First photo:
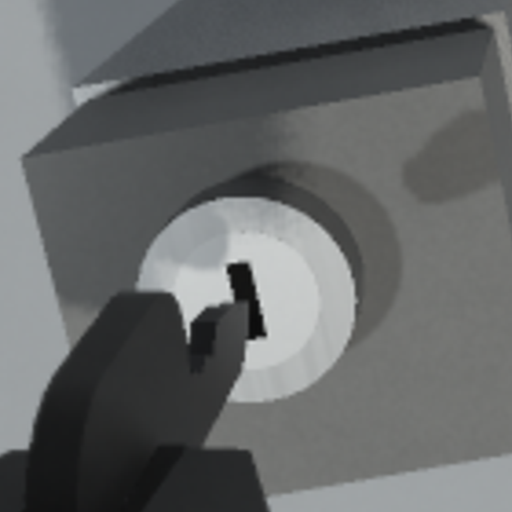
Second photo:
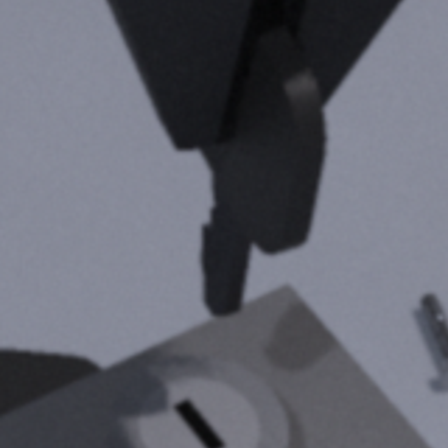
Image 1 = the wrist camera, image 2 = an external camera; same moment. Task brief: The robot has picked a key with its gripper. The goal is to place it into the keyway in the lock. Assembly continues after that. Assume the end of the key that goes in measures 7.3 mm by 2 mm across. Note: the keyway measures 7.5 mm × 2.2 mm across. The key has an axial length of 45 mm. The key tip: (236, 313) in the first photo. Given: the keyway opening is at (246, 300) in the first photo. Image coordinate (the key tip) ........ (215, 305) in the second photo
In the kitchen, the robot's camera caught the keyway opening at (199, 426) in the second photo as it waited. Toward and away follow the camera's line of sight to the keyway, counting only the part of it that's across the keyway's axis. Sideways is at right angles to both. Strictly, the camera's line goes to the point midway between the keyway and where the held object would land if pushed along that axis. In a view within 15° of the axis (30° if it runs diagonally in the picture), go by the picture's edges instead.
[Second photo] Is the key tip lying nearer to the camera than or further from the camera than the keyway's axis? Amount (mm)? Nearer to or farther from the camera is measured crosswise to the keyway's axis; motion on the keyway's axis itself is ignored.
4.9 mm further
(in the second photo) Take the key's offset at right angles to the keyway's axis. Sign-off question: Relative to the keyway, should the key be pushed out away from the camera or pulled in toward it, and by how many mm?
In toward the camera, 4.9 mm
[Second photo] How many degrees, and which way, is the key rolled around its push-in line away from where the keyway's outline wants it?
10° clockwise.
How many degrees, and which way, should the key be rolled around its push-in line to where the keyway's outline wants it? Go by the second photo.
10° counterclockwise.
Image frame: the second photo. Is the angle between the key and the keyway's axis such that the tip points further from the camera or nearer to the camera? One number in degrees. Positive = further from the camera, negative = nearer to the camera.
3
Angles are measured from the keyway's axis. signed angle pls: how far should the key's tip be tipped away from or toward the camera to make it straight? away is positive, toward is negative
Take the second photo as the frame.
-3°
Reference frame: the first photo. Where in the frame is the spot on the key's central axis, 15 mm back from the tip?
(190, 393)
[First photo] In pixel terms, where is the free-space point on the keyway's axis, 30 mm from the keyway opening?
(169, 442)
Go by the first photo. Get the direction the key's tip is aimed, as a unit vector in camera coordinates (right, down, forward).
[0.00, -0.25, 0.97]
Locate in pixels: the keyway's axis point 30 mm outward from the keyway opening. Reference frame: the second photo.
(229, 248)
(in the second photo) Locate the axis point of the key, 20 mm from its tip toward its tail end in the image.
(234, 186)
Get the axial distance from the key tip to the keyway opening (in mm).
14.9
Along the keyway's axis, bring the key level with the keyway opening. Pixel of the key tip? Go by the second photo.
(200, 390)
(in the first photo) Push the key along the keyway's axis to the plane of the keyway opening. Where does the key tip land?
(269, 254)
